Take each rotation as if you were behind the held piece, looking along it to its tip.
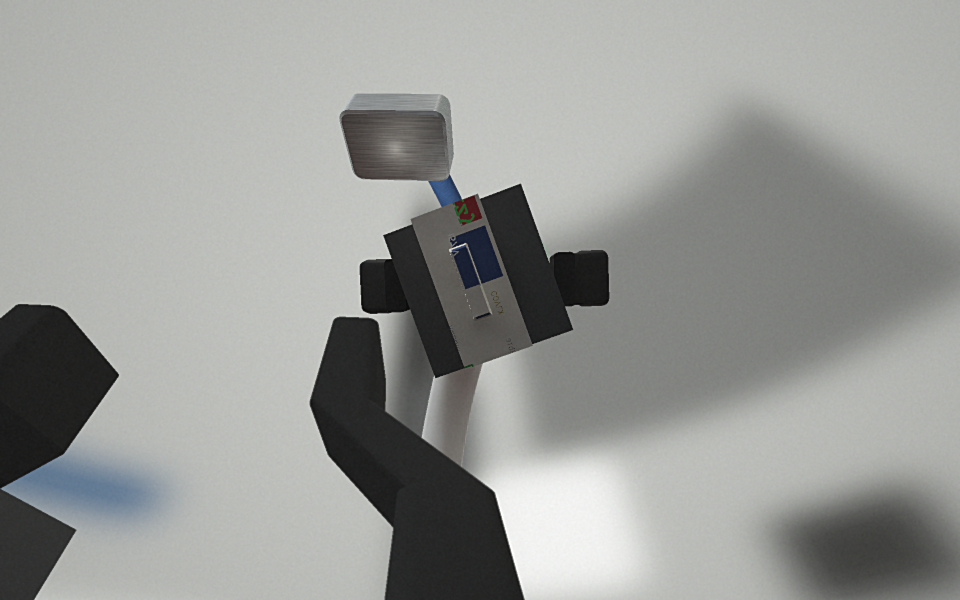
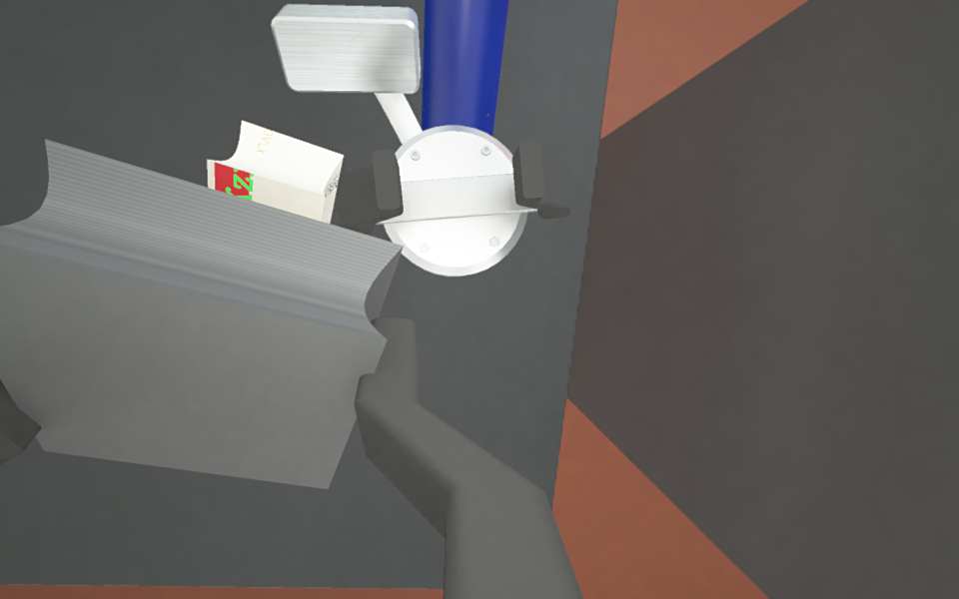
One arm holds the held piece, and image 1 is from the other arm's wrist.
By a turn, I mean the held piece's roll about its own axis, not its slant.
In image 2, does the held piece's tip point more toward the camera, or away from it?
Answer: Away
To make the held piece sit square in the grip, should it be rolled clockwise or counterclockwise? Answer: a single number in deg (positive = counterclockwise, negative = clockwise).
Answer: 18
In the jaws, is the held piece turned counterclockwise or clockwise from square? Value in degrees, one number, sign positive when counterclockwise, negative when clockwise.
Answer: -18
